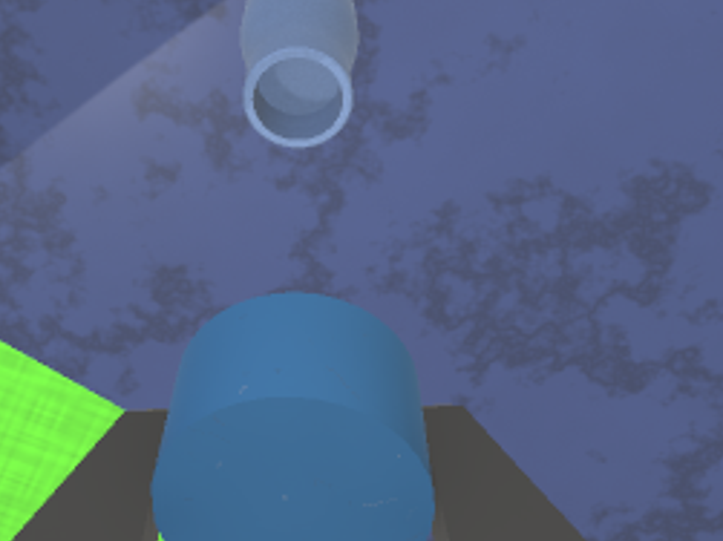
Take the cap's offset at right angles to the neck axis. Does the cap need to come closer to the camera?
Yes.
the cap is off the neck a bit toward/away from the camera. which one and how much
away, 5 mm
